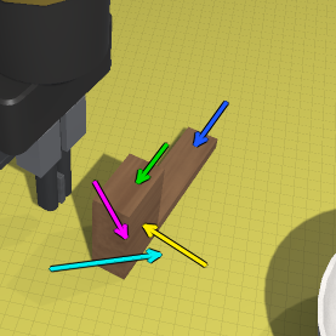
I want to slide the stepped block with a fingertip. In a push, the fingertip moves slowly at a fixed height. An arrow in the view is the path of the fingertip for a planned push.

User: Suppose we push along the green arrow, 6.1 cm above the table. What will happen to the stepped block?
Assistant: It slides along with almost no turn.
